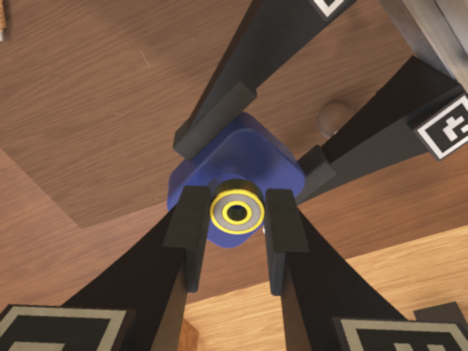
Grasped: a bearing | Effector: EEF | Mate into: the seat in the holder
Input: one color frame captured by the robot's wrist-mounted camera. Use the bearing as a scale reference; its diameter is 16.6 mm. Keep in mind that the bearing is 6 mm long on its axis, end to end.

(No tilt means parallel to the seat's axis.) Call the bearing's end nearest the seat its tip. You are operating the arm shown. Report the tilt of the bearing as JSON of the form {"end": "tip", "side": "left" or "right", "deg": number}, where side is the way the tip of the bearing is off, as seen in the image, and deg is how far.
{"end": "tip", "side": "right", "deg": 9}
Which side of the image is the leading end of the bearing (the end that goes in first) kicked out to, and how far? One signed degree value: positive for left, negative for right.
-9°
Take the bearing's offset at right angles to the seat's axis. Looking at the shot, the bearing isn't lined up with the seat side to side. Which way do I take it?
Left
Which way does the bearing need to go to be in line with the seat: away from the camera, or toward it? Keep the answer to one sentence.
It needs to go away from the camera.
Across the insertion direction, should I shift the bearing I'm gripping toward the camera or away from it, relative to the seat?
I should shift it away from the camera.
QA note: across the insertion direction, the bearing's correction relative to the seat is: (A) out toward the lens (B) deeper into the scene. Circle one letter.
B
